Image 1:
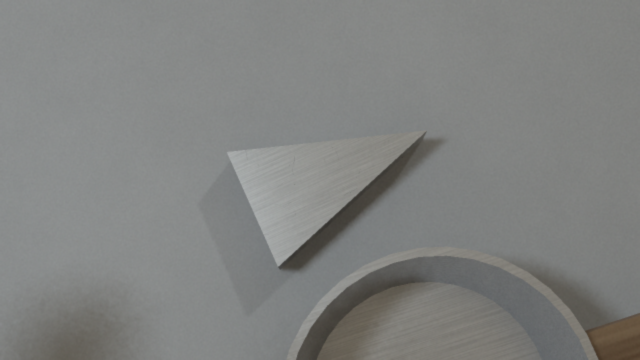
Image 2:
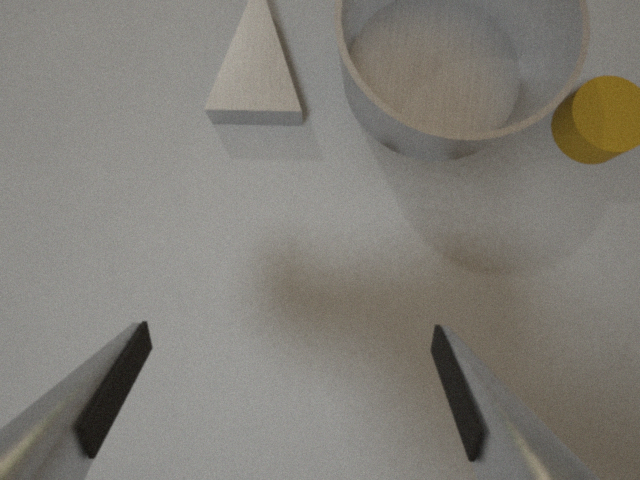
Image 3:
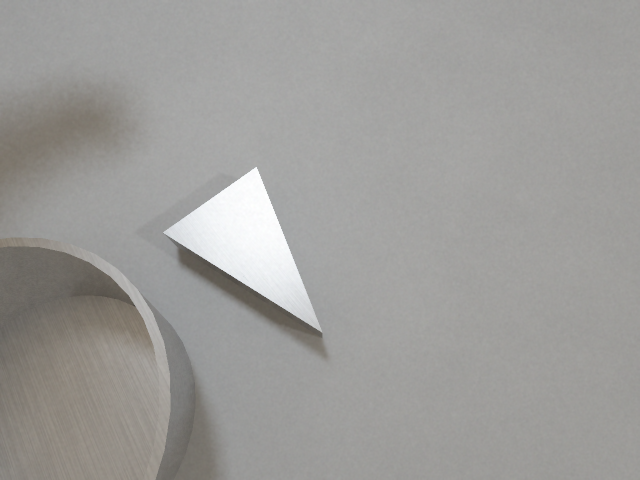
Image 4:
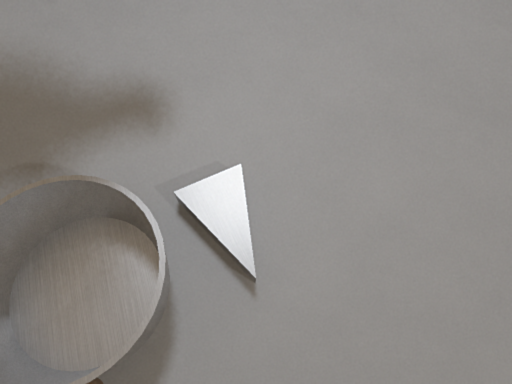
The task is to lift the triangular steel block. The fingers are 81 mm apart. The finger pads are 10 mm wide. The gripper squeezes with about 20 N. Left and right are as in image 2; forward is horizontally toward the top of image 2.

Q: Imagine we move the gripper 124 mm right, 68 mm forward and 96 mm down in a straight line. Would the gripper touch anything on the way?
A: No.
